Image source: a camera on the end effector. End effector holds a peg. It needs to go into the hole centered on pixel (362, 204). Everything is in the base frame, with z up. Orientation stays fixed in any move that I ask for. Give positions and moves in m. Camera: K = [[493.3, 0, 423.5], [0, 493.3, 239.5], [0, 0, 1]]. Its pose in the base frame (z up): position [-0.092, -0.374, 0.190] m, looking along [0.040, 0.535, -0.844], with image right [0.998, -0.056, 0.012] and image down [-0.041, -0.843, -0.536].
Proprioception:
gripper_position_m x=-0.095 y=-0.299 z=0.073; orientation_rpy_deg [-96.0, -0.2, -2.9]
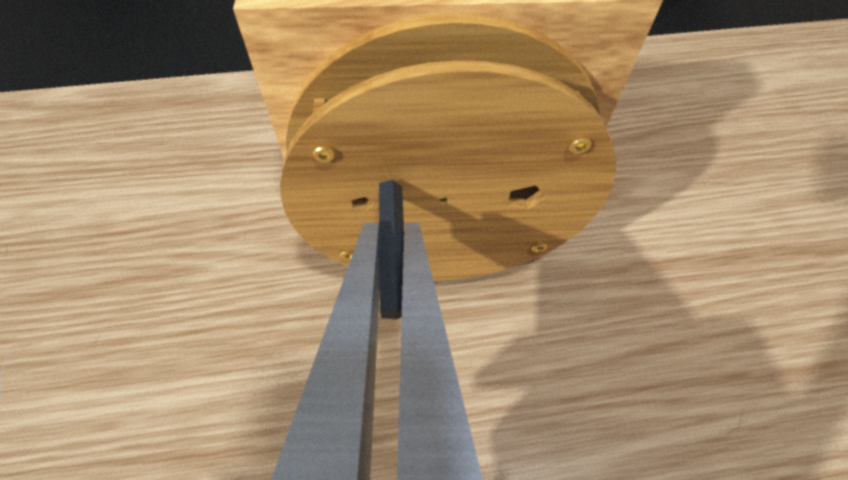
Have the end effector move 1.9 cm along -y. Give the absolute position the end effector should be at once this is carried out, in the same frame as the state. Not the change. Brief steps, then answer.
Now at x=-0.095 y=-0.299 z=0.073
Move by x=0.000 y=-0.019 z=0.000
x: -0.095 + 0.000 = -0.095
y: -0.299 - 0.019 = -0.318
z: 0.073 + 0.000 = 0.073
Final answer: x=-0.095 y=-0.318 z=0.073

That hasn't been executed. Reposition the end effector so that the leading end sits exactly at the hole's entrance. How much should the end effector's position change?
x=-0.009 y=0.002 z=-0.010
